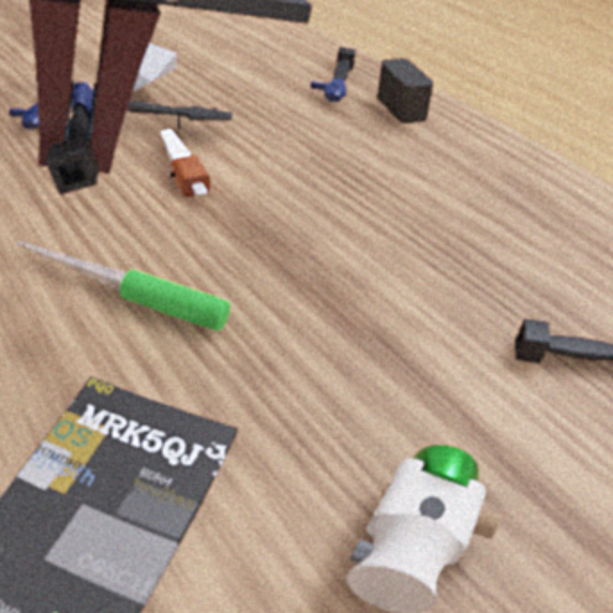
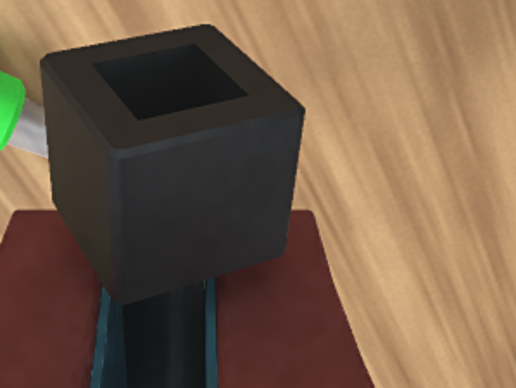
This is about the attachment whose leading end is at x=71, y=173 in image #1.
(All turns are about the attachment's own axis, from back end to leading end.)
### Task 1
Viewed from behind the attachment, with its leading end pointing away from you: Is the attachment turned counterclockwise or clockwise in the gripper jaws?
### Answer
Clockwise
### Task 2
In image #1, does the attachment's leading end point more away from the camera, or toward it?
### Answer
Toward
